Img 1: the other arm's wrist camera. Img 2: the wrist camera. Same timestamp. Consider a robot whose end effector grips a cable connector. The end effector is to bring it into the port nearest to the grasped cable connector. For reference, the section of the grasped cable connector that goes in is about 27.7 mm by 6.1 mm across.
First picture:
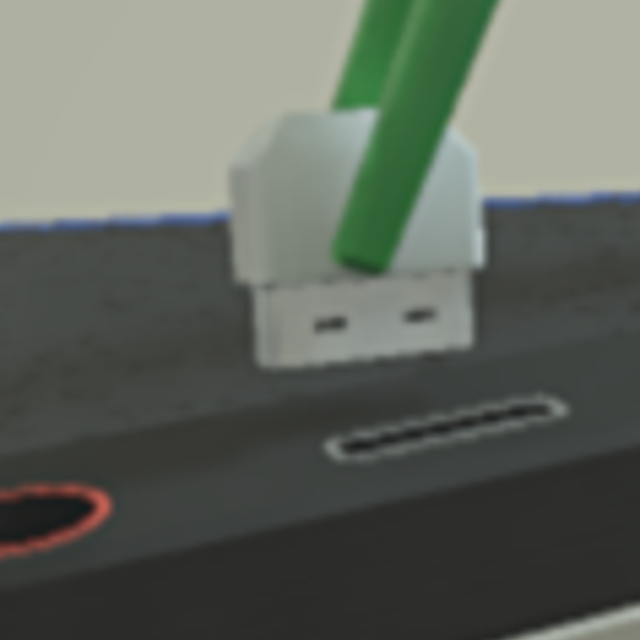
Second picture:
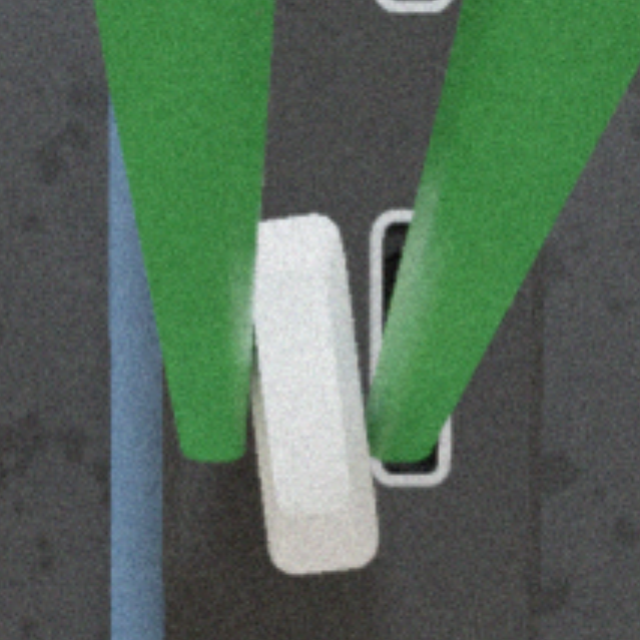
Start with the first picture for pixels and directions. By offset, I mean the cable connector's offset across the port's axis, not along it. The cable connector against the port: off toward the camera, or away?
away
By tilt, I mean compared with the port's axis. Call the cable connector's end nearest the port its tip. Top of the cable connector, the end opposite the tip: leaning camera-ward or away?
Away
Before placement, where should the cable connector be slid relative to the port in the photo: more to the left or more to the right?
It should be slid more to the right.
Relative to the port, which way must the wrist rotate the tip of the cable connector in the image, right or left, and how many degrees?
Right, 3 degrees
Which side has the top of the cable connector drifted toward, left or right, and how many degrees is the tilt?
Right, 3°
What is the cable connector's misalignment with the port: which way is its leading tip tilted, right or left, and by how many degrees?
Left, 3 degrees
